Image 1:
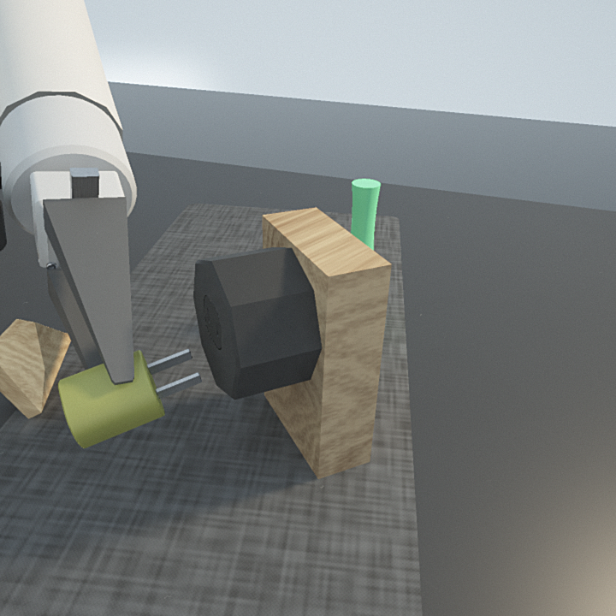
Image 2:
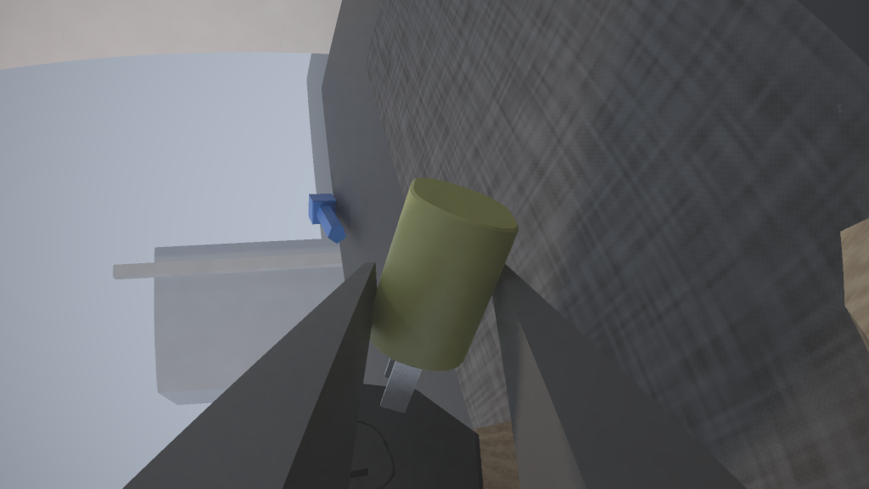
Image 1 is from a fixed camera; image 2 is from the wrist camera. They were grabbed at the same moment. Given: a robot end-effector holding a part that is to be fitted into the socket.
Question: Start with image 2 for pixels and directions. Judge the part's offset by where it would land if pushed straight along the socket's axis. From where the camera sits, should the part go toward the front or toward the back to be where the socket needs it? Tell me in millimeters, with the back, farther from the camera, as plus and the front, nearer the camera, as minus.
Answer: -12 mm

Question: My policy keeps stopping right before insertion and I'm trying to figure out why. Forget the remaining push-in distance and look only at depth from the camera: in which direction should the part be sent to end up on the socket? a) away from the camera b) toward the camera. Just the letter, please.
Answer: b

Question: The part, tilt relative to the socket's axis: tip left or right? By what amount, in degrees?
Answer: left, 13°

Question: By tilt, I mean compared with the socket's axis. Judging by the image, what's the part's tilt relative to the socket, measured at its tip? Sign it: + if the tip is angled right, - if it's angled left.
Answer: -13°

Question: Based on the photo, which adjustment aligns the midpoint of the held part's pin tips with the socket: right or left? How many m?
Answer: left, 0.011 m

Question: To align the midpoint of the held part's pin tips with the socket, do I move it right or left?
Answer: left

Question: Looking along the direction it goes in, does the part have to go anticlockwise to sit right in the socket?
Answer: Yes

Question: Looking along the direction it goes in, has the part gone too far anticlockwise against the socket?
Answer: No

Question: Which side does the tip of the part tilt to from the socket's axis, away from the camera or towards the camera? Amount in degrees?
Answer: towards, 1°

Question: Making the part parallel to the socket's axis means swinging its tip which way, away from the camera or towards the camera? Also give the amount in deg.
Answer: away, 1°
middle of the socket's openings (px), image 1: (212, 322)
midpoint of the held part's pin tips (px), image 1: (195, 365)
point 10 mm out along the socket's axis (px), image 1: (189, 327)
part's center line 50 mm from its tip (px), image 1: (79, 411)
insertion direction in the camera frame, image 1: [0.90, -0.19, 0.38]
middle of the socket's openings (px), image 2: (349, 455)
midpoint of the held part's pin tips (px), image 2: (393, 393)
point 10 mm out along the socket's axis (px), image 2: (348, 427)
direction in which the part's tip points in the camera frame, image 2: [-0.32, 0.89, 0.32]
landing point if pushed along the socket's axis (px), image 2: (391, 424)
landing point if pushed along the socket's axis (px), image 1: (220, 359)

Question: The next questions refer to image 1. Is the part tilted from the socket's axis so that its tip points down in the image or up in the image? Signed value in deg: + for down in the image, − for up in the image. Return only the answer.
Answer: -9
